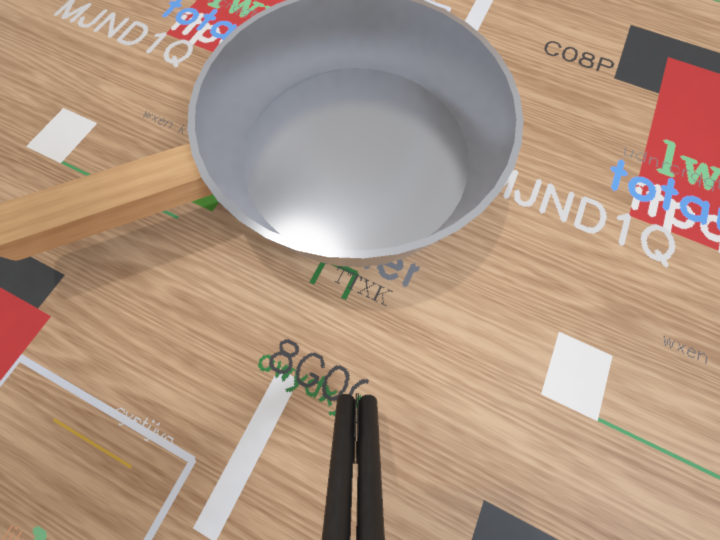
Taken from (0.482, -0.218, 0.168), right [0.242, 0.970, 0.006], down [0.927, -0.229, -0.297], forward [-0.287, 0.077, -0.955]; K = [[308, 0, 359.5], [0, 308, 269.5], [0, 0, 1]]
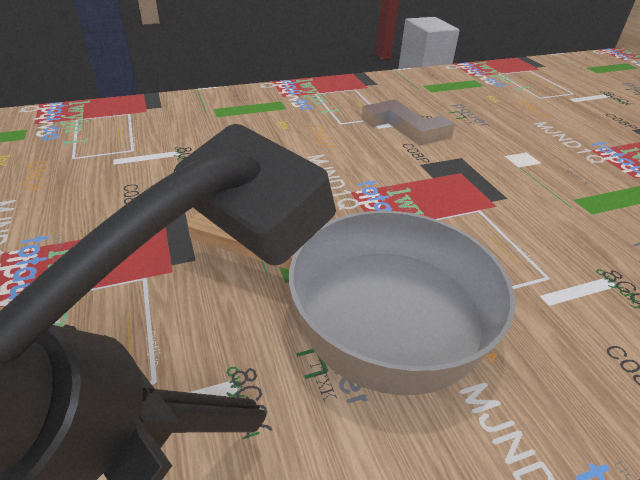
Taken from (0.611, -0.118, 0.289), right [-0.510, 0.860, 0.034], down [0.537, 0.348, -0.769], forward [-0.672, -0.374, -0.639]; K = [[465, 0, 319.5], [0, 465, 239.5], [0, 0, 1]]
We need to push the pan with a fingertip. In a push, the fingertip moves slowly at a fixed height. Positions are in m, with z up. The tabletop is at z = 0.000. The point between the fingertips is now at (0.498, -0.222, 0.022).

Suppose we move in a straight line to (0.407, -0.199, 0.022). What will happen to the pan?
It slides along with almost no turn.
